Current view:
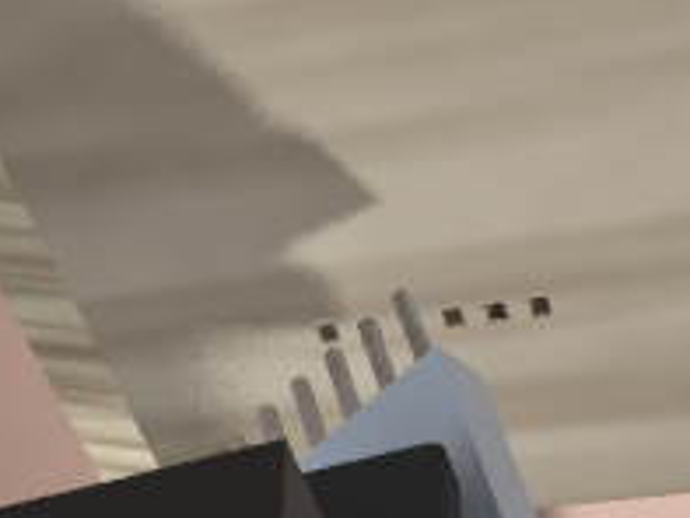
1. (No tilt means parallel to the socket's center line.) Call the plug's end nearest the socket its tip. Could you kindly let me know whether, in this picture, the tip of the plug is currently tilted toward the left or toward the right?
The tip is tilted toward the left.
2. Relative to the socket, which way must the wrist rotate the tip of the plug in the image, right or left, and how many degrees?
Right, 24 degrees
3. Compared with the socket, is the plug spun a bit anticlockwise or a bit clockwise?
anticlockwise
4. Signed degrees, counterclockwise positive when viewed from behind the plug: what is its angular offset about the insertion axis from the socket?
+25
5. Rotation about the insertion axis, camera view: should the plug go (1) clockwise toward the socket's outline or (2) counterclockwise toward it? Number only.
1
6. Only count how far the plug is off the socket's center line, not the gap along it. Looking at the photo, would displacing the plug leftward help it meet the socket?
No
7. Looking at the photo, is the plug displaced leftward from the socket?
Yes
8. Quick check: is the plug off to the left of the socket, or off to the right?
It's off to the left.
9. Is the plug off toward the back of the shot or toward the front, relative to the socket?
Toward the front
